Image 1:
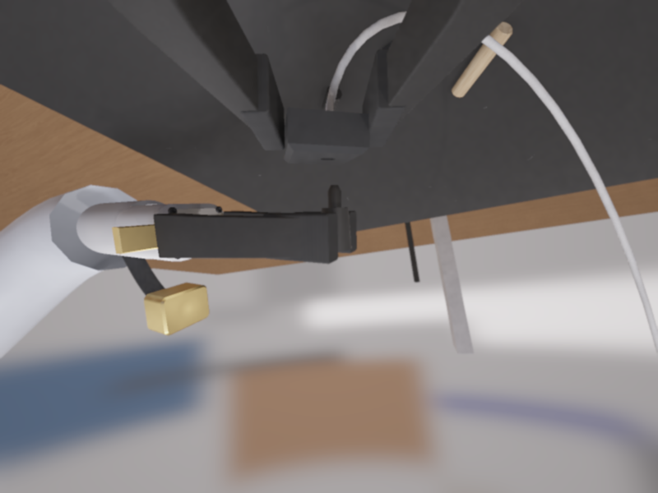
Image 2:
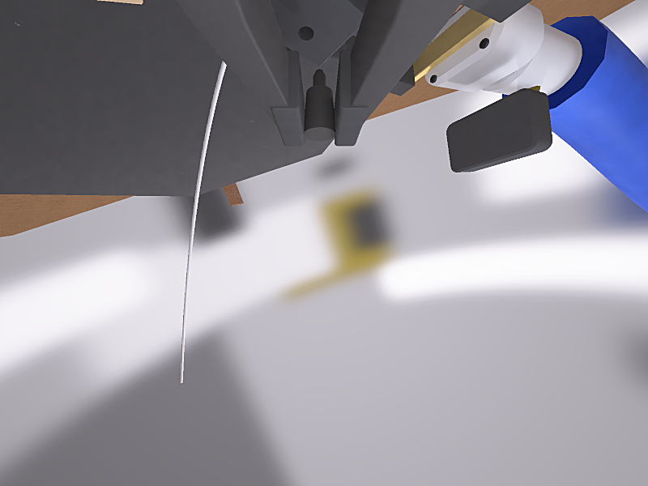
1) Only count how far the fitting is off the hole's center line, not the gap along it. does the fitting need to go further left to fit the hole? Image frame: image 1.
yes

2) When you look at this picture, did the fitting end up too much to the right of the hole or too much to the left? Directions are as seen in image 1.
right

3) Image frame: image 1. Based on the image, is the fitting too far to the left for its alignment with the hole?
No

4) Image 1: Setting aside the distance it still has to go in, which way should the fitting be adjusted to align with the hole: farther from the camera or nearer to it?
Farther

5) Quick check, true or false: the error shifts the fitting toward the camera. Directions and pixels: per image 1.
True
